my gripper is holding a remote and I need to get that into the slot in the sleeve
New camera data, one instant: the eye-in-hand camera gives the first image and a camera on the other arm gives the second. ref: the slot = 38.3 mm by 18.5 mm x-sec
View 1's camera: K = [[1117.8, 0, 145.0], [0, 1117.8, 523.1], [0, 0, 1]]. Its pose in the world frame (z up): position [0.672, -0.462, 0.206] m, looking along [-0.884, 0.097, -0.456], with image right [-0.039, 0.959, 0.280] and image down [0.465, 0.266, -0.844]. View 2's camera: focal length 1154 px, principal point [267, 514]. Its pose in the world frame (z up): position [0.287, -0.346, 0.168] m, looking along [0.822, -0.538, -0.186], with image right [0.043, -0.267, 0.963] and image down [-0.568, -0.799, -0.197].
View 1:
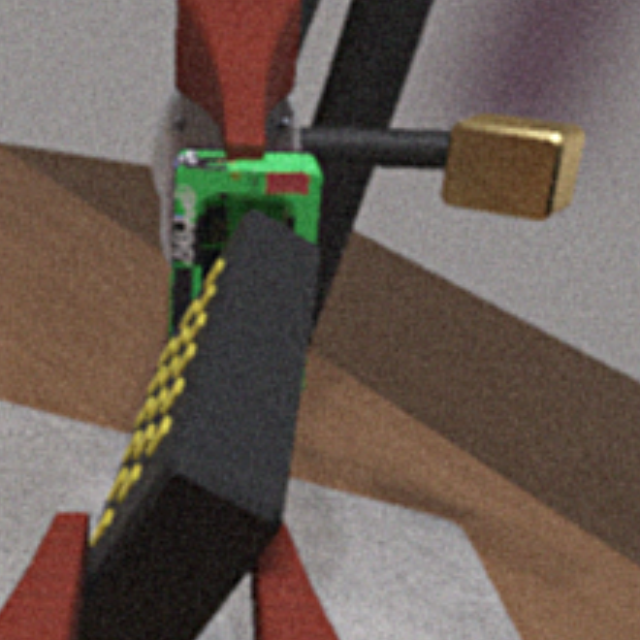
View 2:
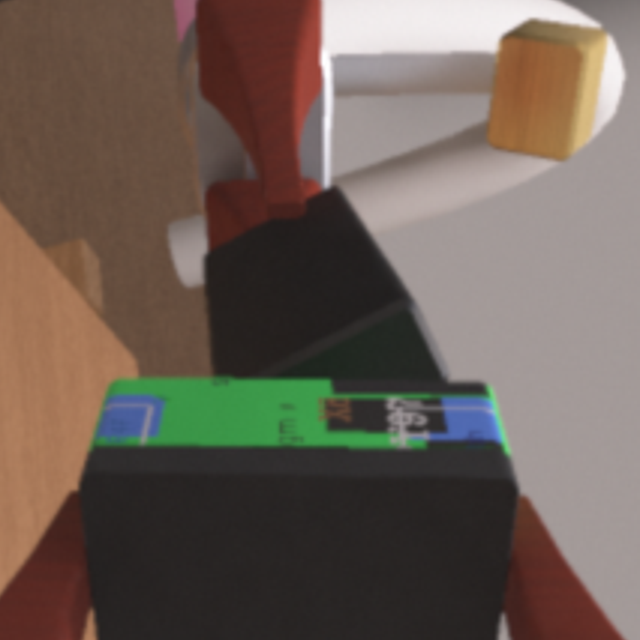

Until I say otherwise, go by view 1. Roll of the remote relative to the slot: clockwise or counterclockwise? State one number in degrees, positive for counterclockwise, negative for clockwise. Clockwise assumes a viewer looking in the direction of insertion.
-27.0

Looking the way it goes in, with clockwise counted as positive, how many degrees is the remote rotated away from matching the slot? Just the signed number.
+27.0

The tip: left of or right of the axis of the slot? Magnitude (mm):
1 mm left

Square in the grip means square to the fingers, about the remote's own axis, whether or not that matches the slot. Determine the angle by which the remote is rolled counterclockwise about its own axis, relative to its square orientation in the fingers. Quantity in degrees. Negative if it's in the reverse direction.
-25.8

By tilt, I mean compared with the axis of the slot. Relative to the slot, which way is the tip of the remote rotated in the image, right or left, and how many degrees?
Right, 8.5 degrees

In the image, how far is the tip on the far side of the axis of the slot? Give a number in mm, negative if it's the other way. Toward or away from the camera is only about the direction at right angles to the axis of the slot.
-6
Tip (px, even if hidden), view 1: [240, 302]
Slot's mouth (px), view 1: [241, 287]
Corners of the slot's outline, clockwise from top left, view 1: [204, 199], [289, 202], [276, 369], [197, 366]
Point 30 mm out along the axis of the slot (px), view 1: [246, 331]
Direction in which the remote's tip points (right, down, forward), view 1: [0.18, -0.55, 0.81]
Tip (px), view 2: [332, 392]
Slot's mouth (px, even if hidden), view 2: [297, 479]
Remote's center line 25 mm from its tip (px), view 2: [316, 343]
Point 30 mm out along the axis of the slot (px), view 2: [298, 379]
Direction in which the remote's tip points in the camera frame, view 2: [0.07, 0.45, -0.89]
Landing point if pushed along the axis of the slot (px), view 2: [336, 488]
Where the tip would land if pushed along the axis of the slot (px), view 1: [236, 262]

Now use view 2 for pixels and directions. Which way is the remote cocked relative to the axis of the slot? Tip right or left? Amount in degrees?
6.0° right

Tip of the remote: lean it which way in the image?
Left
